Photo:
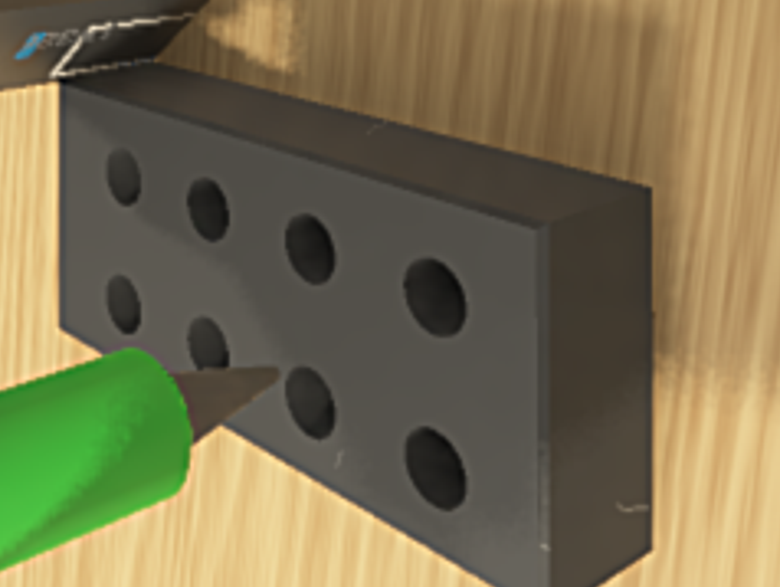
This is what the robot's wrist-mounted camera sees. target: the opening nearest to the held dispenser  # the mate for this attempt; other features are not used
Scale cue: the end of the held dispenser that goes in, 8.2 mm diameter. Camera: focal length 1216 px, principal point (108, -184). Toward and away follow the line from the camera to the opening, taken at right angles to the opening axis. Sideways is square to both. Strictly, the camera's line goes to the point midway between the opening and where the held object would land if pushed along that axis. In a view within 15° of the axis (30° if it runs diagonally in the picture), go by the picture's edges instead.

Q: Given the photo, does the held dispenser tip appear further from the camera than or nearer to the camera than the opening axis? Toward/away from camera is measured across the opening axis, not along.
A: further
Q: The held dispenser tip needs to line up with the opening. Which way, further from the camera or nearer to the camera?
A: nearer
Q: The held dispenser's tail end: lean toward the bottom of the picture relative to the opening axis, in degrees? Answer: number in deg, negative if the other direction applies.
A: 0
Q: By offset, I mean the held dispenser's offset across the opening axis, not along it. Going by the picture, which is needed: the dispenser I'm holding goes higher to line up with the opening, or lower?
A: higher
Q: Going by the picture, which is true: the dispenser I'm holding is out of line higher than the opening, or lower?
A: lower
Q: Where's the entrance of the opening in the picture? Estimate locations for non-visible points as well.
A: (434, 297)
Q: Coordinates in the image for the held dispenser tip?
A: (275, 373)
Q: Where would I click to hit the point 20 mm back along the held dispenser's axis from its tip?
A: (121, 431)
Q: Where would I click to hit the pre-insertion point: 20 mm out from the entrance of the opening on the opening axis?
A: (311, 342)
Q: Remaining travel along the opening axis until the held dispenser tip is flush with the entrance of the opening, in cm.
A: 2.40 cm
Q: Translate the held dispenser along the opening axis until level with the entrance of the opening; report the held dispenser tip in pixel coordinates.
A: (424, 316)
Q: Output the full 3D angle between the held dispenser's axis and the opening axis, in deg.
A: 0
